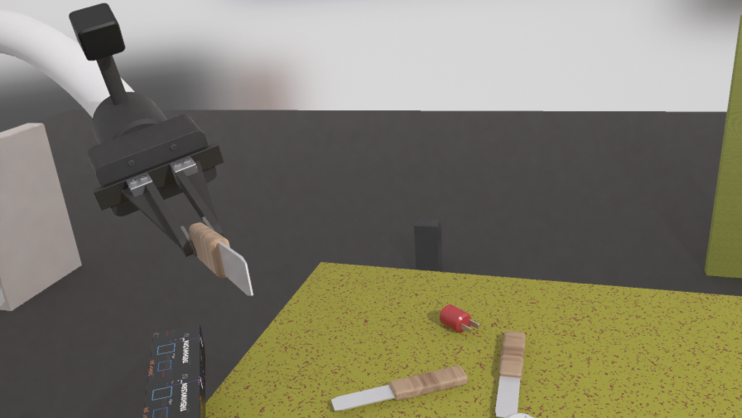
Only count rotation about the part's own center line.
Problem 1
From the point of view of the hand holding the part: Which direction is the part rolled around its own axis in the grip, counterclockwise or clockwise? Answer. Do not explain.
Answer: counterclockwise

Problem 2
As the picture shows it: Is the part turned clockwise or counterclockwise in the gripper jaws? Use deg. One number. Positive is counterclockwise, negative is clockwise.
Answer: -10.3

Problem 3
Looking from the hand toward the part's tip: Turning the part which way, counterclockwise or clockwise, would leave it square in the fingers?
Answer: clockwise

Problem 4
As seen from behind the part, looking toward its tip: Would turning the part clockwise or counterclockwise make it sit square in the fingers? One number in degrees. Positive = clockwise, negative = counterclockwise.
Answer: +10.3
